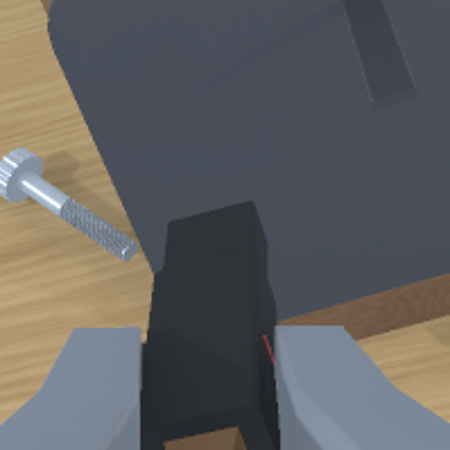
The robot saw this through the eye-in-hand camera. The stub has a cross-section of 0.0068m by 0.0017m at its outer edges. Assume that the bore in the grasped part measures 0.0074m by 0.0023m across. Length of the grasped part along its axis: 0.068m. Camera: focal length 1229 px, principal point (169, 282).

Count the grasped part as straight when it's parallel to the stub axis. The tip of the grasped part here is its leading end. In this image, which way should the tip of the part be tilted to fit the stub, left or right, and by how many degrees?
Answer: Left, 3 degrees
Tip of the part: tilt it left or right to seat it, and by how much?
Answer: Left by 3°
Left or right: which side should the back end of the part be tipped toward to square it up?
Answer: Right
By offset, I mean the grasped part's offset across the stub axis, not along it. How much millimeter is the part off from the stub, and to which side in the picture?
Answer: 29.2 mm to the left
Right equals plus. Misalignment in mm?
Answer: -29.2 mm
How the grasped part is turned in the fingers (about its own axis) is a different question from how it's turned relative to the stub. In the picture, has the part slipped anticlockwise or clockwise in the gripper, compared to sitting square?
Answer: anticlockwise
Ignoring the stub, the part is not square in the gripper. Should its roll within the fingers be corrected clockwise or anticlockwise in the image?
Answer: Clockwise
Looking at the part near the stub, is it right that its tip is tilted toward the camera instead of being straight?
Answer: No
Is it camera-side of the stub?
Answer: No.
